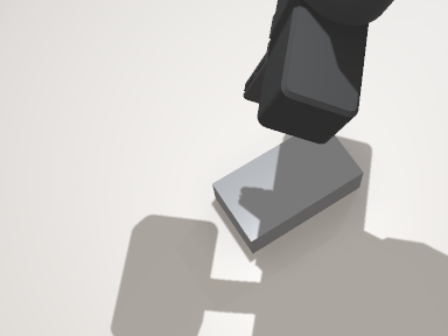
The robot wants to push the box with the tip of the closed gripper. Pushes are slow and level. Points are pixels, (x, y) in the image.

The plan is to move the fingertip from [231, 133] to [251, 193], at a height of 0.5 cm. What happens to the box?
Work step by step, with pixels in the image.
In the image, it goes mostly down.
The center of mass is at [288, 185]. Projected to the push's height, it's at [287, 190].
The push's line passes left of the center of mass.
Pushing down, left of the center of mass, turns it counterclockwise.
Answer: It slides, and turns counterclockwise by about 25° (seen from above).
